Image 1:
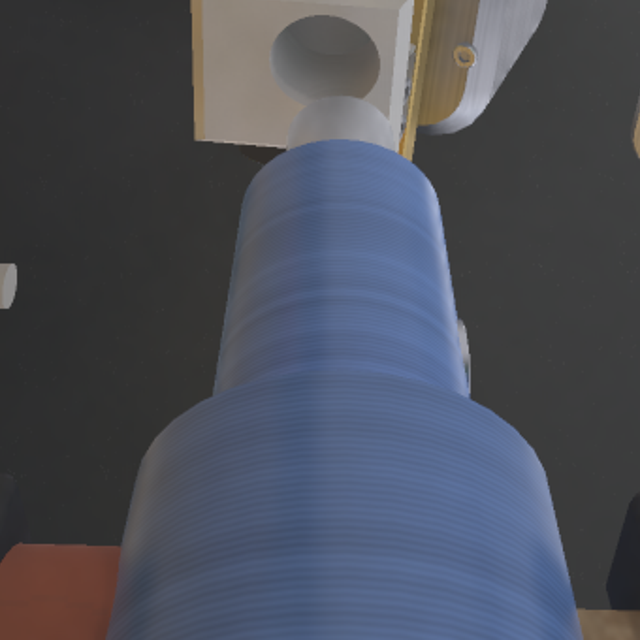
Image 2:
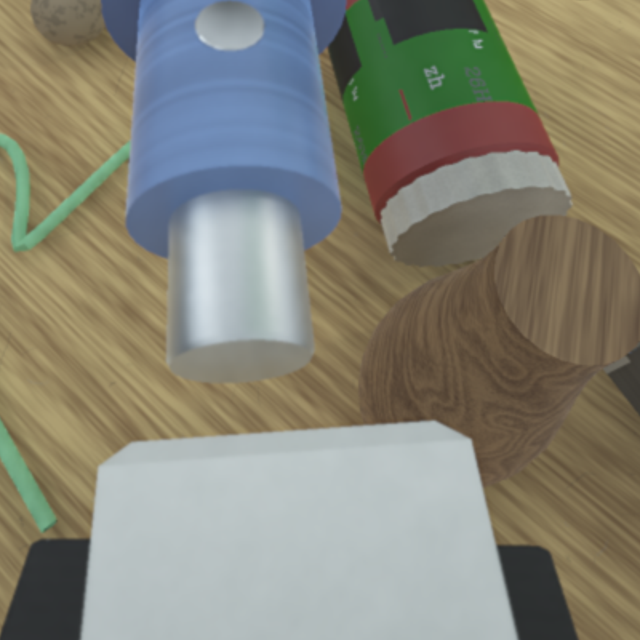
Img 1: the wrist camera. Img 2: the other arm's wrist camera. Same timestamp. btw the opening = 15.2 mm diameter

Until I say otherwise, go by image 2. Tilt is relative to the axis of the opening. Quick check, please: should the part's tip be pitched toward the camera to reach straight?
Yes

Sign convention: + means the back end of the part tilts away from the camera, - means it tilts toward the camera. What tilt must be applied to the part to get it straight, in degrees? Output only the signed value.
+4

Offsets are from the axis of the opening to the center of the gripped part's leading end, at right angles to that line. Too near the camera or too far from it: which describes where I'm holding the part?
Too near the camera.

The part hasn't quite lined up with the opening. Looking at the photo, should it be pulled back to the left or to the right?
It should be pulled back to the right.

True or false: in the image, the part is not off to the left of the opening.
False
